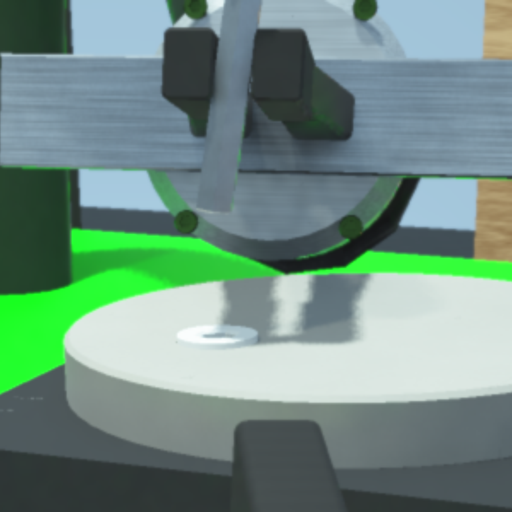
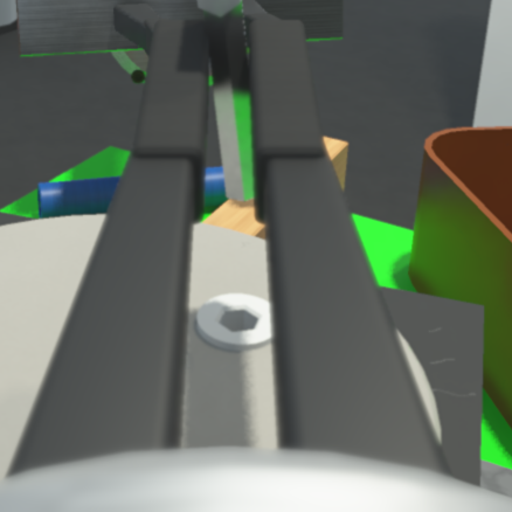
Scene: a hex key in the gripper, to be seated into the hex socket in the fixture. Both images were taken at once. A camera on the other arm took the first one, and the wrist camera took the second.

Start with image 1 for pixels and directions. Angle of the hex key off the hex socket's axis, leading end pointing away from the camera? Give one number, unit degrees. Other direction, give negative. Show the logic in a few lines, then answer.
If it were straight, the hex key would be seen about 82° from end-on
It's seen about 84° from end-on
Its top leans 84 - 82 = 2° further from the camera, so its leading end points nearer to the camera
Final answer: -2
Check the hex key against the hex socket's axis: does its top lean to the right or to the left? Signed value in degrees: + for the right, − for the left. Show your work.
Leading end at [213, 212]
20 mm back along its center line: [232, 75]
If it were straight, that would be at [211, 75]
The difference has a component of 21.4 px to the right
At about 6.8 px/mm, that's 21.4 / 6.8 = 3.1 mm
Its top leans asin(3.1 / 20) = 9° that way, so its leading end points to the left
Final answer: 9
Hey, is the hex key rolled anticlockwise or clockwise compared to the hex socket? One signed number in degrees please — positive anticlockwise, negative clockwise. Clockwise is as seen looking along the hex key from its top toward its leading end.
16
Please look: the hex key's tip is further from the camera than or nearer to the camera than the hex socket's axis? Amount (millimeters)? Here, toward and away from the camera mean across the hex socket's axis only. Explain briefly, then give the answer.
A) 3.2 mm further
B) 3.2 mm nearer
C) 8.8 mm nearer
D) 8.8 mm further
Image 1: leading end at [213, 212], hex socket at [217, 333]
Image 2: leading end at [244, 192], hex socket at [239, 317]
Let g be the gap along the axis, d the offset away from image 1's camera, and s the offset to the right in image 1
s ≈ -0.2 mm
In image 1 it looks 18.4 mm out along the axis: 0.98 g + 0.22 d = 18.4
In image 2 it looks 17.8 mm out along the axis: 0.82 g - 0.56 d - 0.09 s = 17.8
Solving: g = 19.5 mm, d = -3.2 mm
Final answer: B
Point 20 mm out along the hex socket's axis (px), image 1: [215, 206]
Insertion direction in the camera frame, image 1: [0.04, 0.95, 0.32]
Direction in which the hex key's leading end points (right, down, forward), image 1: [-0.12, 0.95, 0.30]
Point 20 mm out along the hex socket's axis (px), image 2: [246, 199]
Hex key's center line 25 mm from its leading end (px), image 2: [226, 34]
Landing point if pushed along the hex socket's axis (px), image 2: [237, 306]
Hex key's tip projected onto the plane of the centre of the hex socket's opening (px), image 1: [216, 338]
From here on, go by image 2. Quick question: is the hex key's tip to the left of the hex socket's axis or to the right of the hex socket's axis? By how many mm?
Left, 0.3 mm
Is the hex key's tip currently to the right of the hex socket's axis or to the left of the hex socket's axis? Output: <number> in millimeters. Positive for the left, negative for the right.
0.3
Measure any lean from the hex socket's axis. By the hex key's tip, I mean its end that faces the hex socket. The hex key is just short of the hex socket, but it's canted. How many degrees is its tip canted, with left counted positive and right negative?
-9°
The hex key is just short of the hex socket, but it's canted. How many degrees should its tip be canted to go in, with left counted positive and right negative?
+9°
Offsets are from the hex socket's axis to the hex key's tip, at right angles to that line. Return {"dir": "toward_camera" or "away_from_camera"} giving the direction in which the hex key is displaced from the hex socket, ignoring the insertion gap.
{"dir": "away_from_camera"}
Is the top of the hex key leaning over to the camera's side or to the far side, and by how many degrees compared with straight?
To the camera's side, 3 degrees.
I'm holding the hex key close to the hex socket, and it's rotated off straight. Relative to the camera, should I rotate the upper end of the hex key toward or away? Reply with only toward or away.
away
